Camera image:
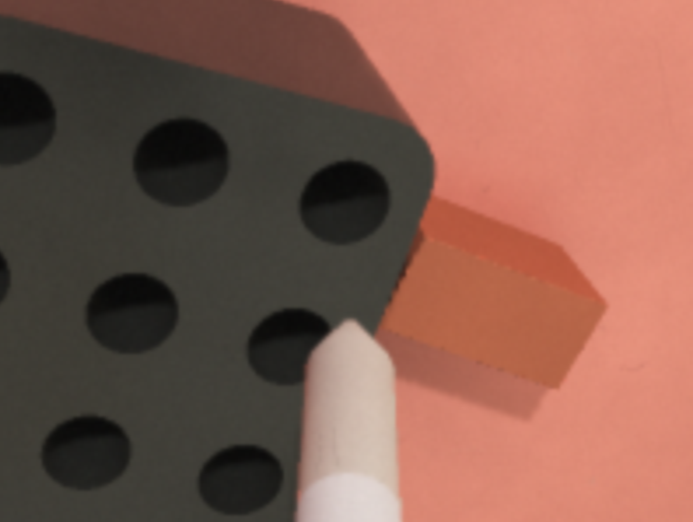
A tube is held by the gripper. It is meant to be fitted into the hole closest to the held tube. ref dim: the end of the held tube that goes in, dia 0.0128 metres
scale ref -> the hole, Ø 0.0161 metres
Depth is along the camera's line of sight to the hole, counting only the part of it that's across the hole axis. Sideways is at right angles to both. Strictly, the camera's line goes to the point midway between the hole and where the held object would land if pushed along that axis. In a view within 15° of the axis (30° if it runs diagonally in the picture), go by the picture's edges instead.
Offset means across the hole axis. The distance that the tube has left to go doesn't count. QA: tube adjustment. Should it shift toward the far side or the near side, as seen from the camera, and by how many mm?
Near side, 7 mm
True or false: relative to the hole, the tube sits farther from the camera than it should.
True
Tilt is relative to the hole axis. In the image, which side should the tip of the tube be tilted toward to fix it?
Left
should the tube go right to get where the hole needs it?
yes
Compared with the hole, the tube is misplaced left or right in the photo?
Left
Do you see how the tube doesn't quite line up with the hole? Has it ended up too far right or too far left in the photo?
It's ended up too far left.
